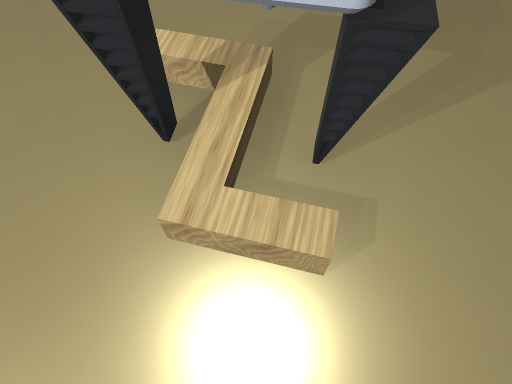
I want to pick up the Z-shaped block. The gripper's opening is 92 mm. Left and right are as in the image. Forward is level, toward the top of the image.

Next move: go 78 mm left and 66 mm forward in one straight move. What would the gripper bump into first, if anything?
The Z-shaped block
